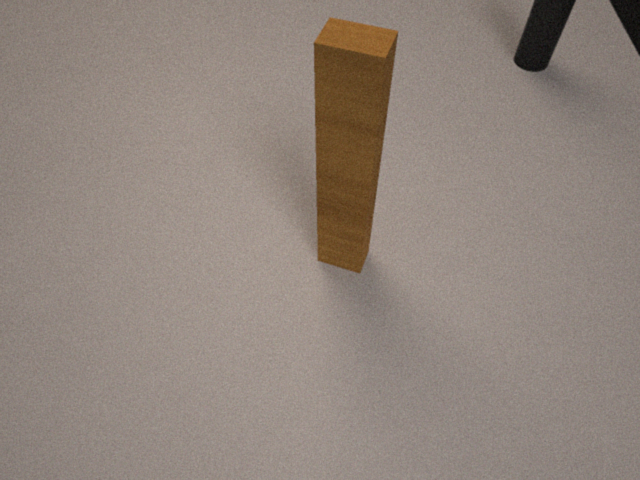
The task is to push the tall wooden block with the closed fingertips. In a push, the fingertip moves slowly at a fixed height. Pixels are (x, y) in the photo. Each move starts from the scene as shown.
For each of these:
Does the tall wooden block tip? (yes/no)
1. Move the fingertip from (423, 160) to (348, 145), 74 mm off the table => yes
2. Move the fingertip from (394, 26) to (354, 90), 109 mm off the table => yes
